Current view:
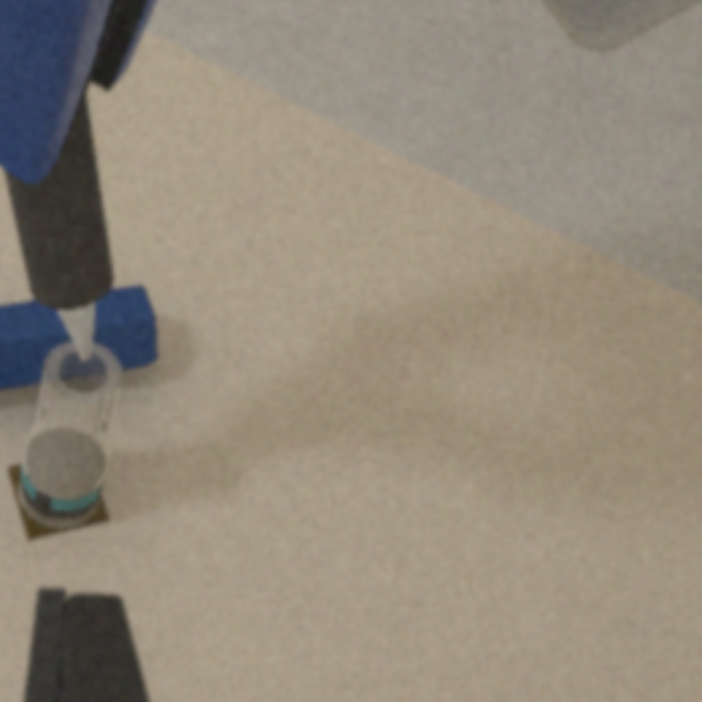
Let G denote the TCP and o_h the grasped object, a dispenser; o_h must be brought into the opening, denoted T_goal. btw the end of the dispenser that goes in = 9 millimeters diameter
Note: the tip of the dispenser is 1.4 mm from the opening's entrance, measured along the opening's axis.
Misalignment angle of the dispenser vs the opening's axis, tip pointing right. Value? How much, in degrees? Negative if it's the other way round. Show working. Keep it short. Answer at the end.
Tip at [86, 357]
30 mm back along its center line: [62, 232]
If it were straight, that would be at [106, 252]
The difference has a component of 47.4 px left
At about 5.62 px/mm, that's 47.4 / 5.62 = 8.4 mm
Its back end leans asin(8.4 / 30) = 16° that way, so its tip points right
Answer: 16
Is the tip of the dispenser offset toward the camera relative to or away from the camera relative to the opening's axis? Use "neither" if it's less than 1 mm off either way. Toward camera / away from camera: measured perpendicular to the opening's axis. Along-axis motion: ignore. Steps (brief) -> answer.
Tip at [86, 357], opening at [83, 371]
Gap along the axis ≈ 1.4 mm
Pushed straight in, it lands at [85, 361]
Its miss has a component of 10.2 px away from the camera
Scale that way ≈ 3.92 px/mm
Offset = 10.2 / 3.92 = 2.6 mm
Answer: Away
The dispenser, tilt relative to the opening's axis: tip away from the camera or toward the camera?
Toward
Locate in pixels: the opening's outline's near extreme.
[79, 391]
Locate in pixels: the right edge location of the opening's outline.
[108, 376]
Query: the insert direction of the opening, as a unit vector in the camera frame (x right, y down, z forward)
[-0.13, 0.59, 0.80]
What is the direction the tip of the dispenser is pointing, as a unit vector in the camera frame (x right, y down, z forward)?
[0.14, 0.72, 0.68]
